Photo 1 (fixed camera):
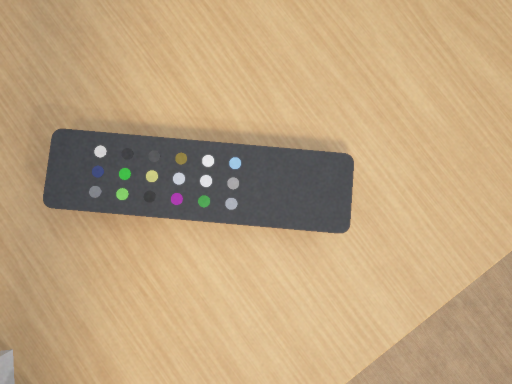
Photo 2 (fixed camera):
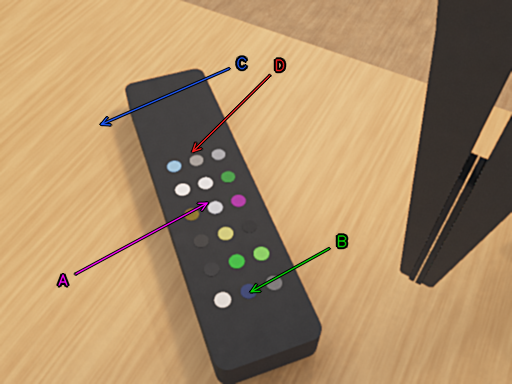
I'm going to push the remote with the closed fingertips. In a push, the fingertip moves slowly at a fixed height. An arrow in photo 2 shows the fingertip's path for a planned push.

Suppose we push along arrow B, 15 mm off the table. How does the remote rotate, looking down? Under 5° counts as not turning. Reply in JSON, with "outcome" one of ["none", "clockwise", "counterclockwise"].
{"outcome": "clockwise"}

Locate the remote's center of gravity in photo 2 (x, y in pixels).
(209, 200)
